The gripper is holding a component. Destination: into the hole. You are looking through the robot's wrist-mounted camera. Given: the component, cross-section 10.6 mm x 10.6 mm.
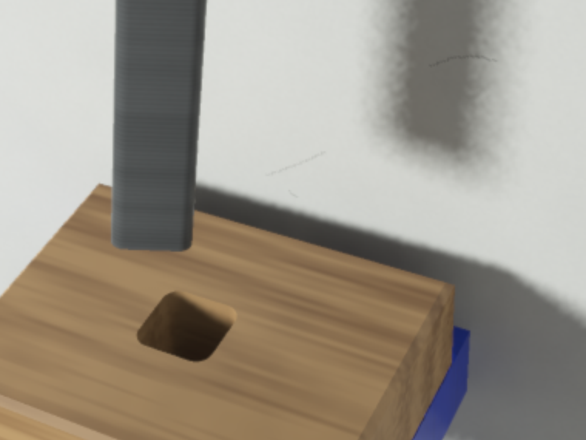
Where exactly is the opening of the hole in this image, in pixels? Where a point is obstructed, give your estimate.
(186, 325)
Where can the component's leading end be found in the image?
(152, 224)
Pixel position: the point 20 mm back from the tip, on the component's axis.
(156, 99)
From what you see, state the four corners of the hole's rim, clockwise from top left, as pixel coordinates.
(170, 287), (242, 310), (204, 366), (130, 340)
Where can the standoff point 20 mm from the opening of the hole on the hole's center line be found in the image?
(174, 221)
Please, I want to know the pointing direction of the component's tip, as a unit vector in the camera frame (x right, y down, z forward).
[-0.02, 0.81, 0.59]
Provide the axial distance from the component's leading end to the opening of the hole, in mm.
23.5
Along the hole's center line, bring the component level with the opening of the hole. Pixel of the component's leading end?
(168, 349)
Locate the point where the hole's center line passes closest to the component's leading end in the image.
(172, 201)
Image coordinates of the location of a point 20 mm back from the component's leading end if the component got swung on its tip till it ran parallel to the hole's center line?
(136, 102)
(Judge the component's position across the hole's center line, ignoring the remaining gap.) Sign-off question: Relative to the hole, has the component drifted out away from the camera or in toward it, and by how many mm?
In toward the camera, 4.3 mm
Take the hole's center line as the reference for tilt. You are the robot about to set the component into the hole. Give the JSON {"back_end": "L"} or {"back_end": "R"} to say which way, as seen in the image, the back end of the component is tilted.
{"back_end": "R"}
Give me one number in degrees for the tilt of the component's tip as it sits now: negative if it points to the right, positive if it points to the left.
+7.4°
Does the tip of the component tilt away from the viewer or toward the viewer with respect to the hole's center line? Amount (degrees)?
0.9° toward
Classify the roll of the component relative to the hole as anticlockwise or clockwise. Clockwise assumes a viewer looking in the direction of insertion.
Anticlockwise
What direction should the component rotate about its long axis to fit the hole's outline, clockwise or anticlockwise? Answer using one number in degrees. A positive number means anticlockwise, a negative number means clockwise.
-28.4
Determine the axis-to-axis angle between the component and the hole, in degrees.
7.5
